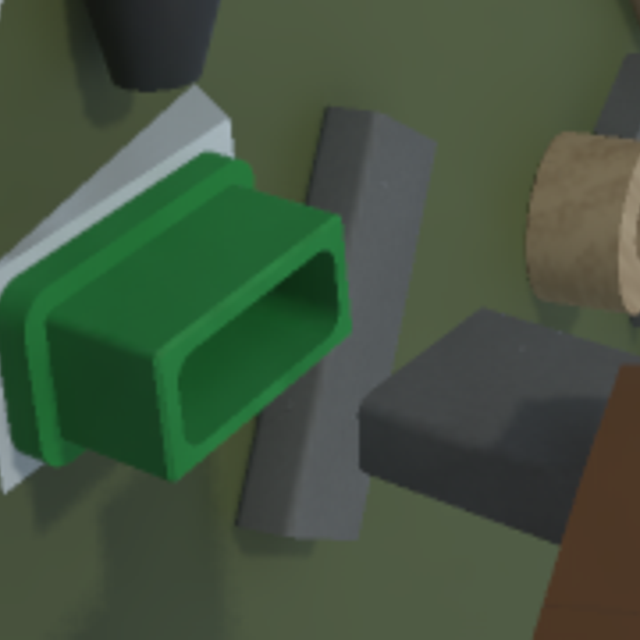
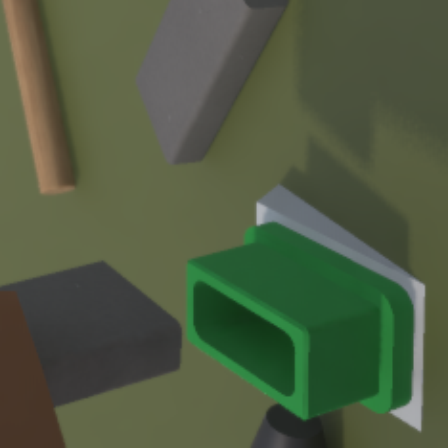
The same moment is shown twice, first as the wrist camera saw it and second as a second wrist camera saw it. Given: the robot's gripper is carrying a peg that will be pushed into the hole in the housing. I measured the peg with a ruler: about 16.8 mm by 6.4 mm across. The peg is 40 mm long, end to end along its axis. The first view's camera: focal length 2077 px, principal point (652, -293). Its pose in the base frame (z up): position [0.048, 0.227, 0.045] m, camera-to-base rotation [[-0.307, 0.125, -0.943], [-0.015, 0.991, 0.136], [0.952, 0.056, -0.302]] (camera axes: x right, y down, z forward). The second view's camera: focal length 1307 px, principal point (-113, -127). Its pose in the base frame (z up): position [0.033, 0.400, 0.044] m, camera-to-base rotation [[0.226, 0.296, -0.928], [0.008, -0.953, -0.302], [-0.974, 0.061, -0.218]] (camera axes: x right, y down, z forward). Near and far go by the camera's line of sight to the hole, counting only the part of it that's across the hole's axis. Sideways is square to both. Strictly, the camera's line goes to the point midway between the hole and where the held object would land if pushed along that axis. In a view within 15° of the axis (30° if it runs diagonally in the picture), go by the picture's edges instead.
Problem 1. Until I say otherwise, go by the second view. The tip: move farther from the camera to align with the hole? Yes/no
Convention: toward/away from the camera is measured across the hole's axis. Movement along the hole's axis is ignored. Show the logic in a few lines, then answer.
The second view: tip at (138, 313), hole at (241, 335)
The first view: tip at (426, 387), hole at (262, 344)
Let g be the gap along the axis, d the offset away from the second view's camera, and s the offset downward in the second view
s ≈ -5.7 mm
In the second view it looks 10.8 mm out along the axis: 0.82 g + 0.58 d + 0.01 s = 10.8
In the first view it looks -0.9 mm across the axis (down is positive): -0.96 d - 0.26 s = -0.9
Solving: g = 11.5 mm, d = 2.5 mm
So: no
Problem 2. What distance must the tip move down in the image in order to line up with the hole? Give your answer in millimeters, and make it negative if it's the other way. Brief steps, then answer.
Tip at (138, 313), hole at (241, 335)
Gap along the axis ≈ 11.6 mm
Pushed straight in, it lands at (214, 292)
Its miss has a component of 49.5 px up in the image
Scale that way ≈ 8.72 px/mm
Offset = 49.5 / 8.72 = 5.7 mm
So: +5.7
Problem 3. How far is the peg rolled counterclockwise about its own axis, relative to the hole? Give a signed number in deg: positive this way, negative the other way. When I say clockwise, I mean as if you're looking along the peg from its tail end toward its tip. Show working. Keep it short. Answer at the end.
Across its tip, its midline runs from (136, 337) to (139, 289)
Matched to the hole, that would run from (138, 338) to (137, 288)
So it's rolled about 5° clockwise
So: -5
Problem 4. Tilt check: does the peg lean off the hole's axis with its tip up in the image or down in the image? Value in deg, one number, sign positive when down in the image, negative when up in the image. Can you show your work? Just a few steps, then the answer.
Tip at (138, 313)
10 mm back along its center line: (68, 332)
If it were straight, that would be at (68, 332)
The difference has a component of 0.1 px up in the image
At about 9.04 px/mm, that's 0.1 / 9.04 = 0.0 mm
Its tail end leans asin(0.0 / 10) = 0° that way
So: 0
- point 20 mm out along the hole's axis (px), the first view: (475, 417)
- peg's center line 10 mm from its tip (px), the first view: (534, 424)
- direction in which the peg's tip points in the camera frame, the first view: [-0.87, -0.12, 0.49]
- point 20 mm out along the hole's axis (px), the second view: (104, 376)
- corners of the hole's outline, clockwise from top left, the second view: (193, 275), (295, 337), (294, 402), (193, 334)
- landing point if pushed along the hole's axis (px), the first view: (309, 347)
